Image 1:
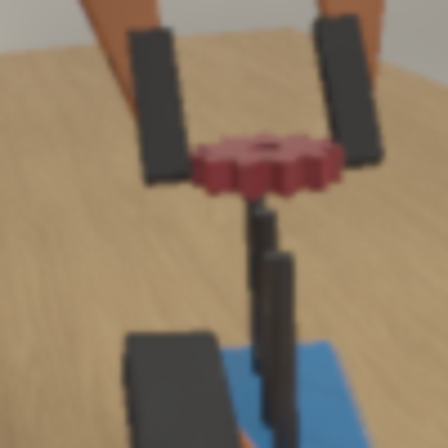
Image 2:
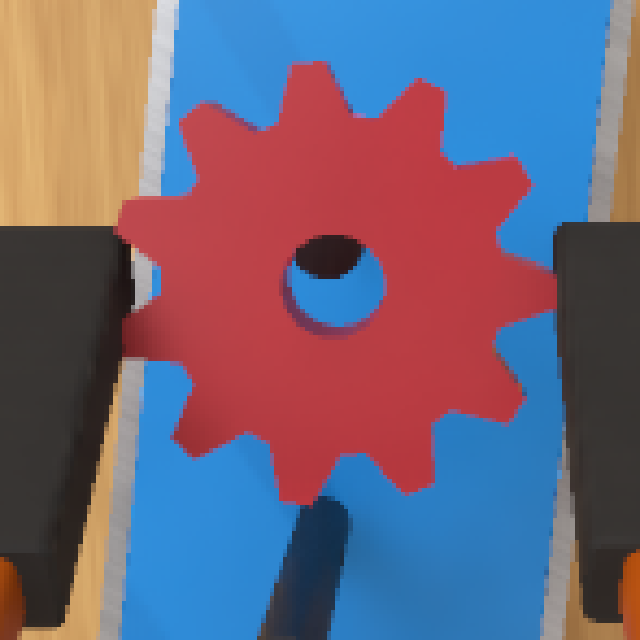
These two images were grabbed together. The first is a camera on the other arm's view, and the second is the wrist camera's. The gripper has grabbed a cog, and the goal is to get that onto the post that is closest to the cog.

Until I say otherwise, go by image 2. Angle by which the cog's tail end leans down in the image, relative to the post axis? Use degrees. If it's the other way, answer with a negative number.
0
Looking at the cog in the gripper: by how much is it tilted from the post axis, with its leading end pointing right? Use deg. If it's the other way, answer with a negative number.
0
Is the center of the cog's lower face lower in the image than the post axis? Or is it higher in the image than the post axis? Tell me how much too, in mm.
Lower, 2 mm
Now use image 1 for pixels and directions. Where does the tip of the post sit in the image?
(279, 254)
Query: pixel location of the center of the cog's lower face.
(266, 181)
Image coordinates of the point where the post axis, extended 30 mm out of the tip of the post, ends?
(273, 129)
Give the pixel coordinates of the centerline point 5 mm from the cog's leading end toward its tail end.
(265, 160)
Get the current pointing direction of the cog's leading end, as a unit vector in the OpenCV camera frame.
[0.10, 0.93, 0.35]
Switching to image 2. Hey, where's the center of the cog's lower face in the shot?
(338, 276)
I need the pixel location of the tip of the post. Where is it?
(326, 242)
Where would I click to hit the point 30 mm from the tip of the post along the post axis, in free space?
(303, 271)
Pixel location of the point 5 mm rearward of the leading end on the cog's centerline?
(335, 282)
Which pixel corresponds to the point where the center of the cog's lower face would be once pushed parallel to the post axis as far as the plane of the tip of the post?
(348, 259)
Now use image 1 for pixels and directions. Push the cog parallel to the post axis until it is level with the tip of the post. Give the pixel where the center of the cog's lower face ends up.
(270, 253)
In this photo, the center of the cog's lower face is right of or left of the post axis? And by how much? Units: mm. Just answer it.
Left, 2 mm
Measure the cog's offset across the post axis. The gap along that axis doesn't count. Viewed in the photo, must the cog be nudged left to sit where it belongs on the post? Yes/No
No
